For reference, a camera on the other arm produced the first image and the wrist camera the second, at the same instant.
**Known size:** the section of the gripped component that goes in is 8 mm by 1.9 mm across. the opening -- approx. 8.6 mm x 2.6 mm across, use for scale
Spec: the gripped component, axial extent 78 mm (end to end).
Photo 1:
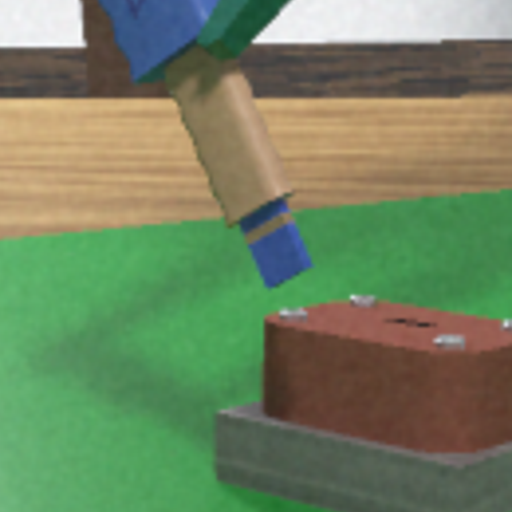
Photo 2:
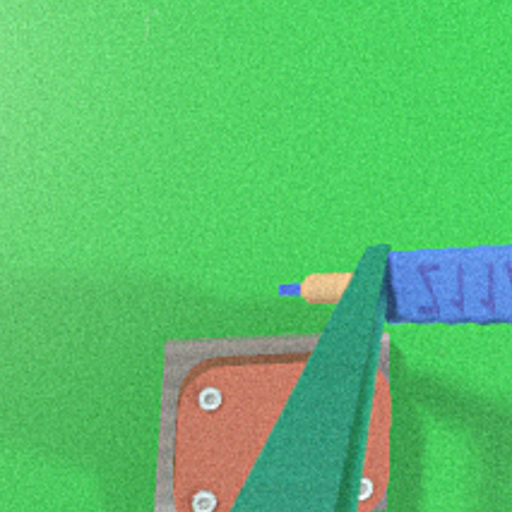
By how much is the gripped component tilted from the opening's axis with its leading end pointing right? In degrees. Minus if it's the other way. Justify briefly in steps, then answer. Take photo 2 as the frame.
Leading end at (295, 289)
50 mm back along its center line: (491, 283)
If it were straight, that would be at (340, 312)
The difference has a component of 160.3 px right
At about 6.59 px/mm, that's 160.3 / 6.59 = 24.3 mm
Its rear end leans asin(24.3 / 50) = 29° that way, so its leading end points left
Answer: -29
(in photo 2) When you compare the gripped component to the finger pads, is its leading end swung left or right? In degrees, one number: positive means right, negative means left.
-47
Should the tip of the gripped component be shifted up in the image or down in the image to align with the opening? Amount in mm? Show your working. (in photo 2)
Leading end at (295, 289), opening at (286, 454)
Gap along the axis ≈ 10.6 mm
Pushed straight in, it lands at (289, 285)
Its miss has a component of 169.5 px up in the image
Scale that way ≈ 5.46 px/mm
Offset = 169.5 / 5.46 = 31.0 mm
Answer: down, 31.0 mm
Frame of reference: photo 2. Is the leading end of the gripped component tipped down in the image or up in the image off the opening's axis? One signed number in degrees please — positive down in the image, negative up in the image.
3
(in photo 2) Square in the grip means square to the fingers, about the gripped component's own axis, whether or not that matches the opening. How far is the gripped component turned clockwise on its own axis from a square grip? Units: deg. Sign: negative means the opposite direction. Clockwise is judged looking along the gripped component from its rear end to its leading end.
-3
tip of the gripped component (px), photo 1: (290, 278)
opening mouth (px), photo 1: (410, 322)
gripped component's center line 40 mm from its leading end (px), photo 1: (181, 24)
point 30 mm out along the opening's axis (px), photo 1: (418, 129)
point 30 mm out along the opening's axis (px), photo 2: (308, 495)
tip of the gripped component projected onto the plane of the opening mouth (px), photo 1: (288, 351)
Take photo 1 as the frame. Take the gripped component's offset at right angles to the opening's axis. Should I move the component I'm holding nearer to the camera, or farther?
I should move it farther.
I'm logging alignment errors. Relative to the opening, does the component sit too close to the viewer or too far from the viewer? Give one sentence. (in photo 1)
It sits too close to the viewer.
